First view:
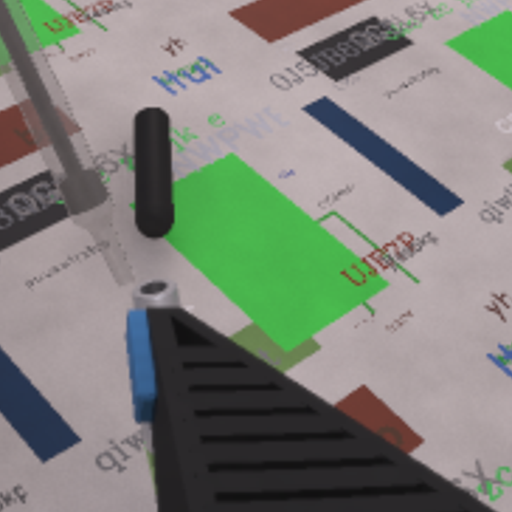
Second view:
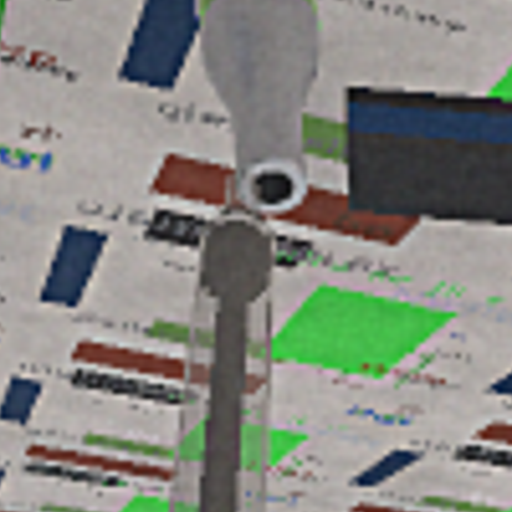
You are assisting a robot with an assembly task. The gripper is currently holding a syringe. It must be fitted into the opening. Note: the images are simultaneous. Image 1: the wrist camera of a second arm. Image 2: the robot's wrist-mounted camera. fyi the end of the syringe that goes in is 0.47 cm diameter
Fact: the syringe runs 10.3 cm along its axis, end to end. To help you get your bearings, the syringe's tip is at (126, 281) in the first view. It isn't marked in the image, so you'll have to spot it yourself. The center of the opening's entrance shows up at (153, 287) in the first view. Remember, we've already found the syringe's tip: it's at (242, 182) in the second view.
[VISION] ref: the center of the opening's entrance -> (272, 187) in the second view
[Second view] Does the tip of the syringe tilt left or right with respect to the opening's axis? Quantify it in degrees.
right, 3°
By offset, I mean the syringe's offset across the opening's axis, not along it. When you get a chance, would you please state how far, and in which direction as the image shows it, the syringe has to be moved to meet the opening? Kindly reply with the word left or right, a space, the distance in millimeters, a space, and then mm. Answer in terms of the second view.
right 4 mm
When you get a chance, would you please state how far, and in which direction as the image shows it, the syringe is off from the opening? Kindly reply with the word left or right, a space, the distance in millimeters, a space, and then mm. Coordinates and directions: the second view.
left 4 mm
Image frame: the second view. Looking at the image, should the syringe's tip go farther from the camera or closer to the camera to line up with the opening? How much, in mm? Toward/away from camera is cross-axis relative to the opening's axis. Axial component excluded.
farther, 4 mm
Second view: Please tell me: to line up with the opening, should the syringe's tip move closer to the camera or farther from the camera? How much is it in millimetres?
farther, 4 mm
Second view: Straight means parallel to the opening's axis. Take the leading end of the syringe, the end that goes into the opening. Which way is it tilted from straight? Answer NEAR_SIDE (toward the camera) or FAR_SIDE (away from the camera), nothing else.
FAR_SIDE
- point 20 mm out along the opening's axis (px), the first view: (134, 196)
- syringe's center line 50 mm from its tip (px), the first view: (19, 54)
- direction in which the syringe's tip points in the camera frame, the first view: [0.43, 0.88, 0.22]
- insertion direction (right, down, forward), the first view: [0.24, 0.91, 0.33]
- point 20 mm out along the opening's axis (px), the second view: (280, 291)
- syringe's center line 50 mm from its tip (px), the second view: (225, 408)
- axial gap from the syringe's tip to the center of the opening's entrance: 3 mm
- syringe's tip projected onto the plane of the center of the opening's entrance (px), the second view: (241, 168)
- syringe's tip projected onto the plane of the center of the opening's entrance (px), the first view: (129, 294)
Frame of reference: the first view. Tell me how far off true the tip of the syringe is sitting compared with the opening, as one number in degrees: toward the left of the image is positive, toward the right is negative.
-12°
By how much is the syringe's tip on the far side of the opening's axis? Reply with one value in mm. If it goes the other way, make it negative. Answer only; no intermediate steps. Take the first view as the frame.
-1
